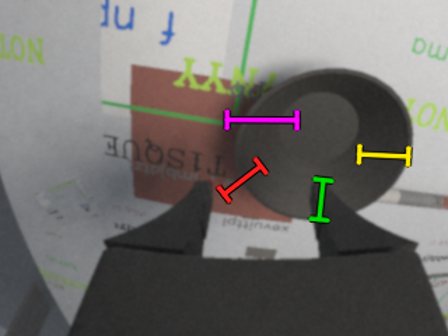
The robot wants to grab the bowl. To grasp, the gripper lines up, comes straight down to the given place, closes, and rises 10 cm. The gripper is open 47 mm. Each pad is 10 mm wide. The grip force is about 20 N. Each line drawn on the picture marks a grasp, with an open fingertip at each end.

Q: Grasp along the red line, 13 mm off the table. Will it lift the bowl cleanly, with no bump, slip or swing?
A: No.
